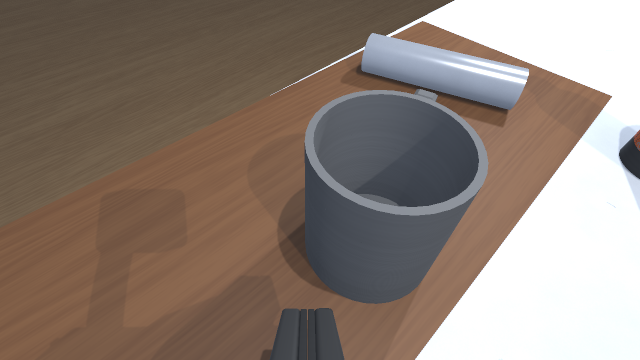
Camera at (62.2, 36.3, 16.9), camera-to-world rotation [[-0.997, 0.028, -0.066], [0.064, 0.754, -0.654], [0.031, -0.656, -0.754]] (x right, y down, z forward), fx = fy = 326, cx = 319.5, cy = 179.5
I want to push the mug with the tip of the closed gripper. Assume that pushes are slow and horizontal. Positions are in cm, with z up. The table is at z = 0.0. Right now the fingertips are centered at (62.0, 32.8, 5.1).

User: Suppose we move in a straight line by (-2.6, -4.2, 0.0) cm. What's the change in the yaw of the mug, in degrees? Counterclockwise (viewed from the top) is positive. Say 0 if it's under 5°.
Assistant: 0
